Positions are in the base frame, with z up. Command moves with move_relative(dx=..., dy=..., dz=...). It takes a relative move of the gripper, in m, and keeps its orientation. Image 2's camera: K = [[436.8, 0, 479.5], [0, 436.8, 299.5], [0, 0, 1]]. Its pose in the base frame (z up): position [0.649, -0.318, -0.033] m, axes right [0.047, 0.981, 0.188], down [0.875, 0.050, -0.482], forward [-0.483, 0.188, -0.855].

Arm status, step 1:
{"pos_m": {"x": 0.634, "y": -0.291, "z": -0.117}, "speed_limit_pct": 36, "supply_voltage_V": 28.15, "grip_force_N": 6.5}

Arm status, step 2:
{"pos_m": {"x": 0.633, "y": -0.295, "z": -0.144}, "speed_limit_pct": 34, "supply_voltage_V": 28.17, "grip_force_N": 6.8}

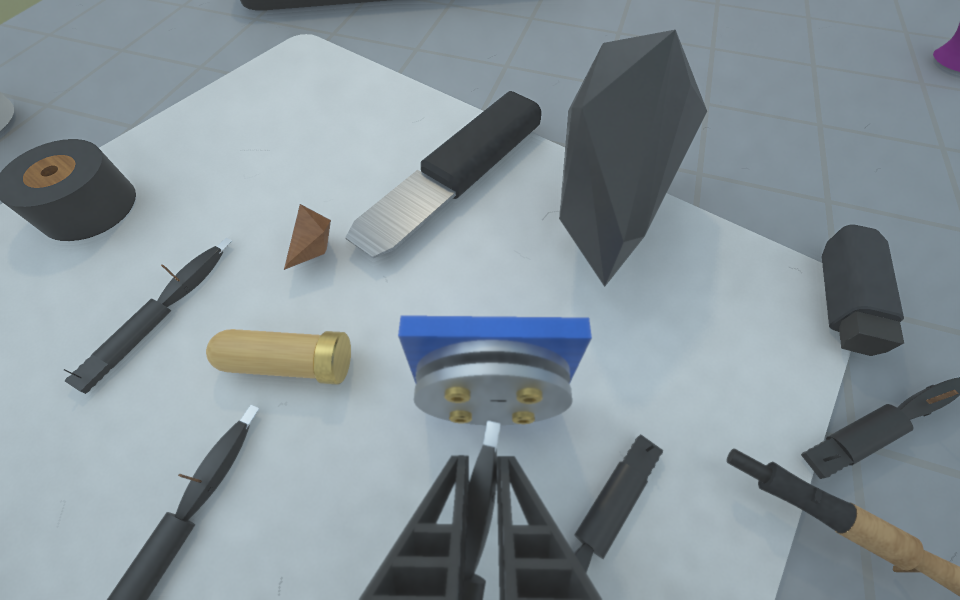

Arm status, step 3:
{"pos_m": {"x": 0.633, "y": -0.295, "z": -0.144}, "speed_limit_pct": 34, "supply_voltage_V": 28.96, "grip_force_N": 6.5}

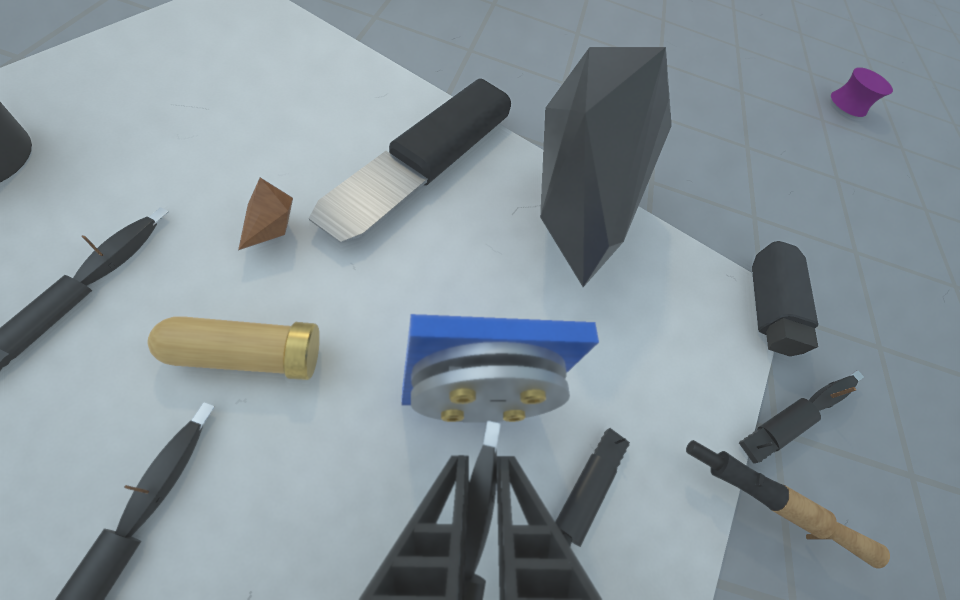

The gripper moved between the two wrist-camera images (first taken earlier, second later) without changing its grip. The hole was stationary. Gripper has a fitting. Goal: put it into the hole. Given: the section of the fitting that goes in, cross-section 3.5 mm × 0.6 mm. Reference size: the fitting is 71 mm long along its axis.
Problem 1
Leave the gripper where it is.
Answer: move_relative(dx=0.000, dy=0.000, dz=0.000)
